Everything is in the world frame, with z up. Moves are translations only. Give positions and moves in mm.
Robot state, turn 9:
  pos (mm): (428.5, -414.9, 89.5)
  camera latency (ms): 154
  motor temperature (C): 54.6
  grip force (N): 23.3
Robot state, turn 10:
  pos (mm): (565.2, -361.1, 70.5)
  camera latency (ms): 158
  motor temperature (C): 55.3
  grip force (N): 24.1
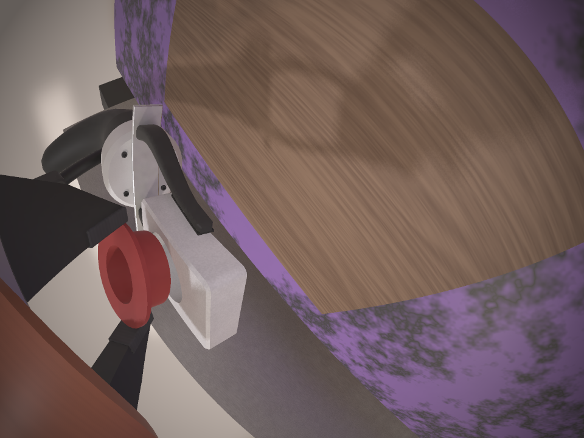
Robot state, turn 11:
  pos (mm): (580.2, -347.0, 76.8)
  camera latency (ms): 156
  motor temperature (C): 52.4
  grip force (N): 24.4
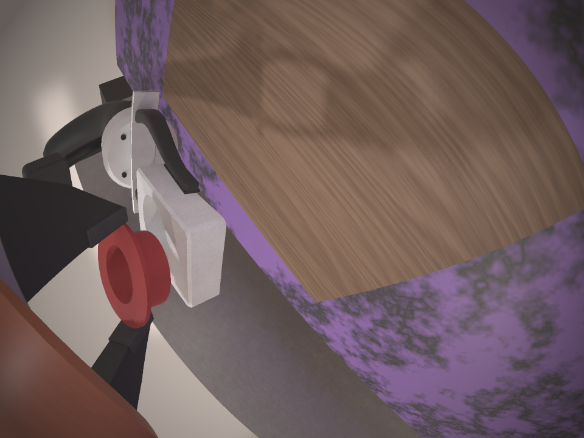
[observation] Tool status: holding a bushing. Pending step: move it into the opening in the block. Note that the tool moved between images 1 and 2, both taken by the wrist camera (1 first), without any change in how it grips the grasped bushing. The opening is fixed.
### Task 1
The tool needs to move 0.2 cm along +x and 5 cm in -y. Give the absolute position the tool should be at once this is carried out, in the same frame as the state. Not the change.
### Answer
(582.2, -397.0, 76.8)
